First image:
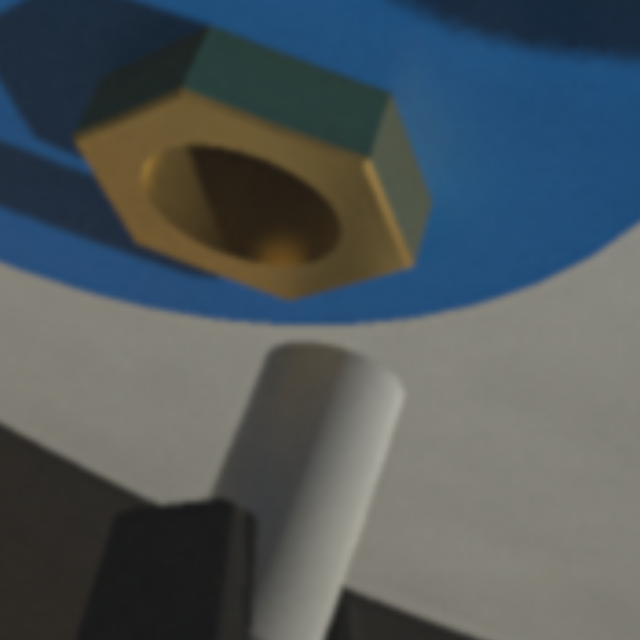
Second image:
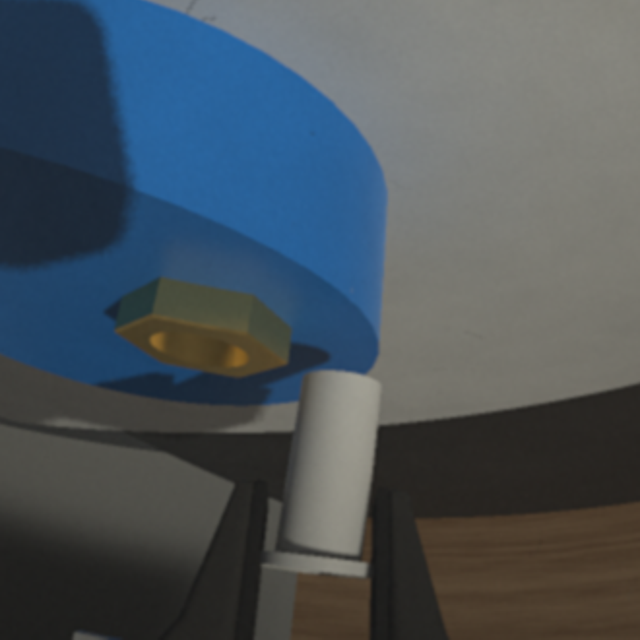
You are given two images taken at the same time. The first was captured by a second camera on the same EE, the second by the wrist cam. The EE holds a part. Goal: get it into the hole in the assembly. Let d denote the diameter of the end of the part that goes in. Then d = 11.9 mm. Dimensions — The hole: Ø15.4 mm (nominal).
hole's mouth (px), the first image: [239, 208]
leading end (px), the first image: [333, 378]
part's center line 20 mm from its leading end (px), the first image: [257, 585]
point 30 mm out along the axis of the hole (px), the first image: [90, 564]
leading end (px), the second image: [341, 382]
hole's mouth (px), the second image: [199, 350]
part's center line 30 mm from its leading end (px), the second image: [315, 572]
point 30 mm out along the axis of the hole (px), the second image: [165, 536]
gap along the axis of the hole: 2.3 mm
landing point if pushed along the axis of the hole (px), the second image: [343, 369]
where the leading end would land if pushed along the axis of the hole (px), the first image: [340, 356]
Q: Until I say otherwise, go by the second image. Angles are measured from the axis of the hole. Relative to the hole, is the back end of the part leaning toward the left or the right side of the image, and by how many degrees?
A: Toward the left side, 2.1 degrees
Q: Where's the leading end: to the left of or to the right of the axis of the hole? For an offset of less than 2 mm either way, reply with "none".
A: right
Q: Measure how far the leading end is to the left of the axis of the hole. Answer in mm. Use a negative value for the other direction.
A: -21.9
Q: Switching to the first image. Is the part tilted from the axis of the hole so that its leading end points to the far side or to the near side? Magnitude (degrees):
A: far side, 1.8°
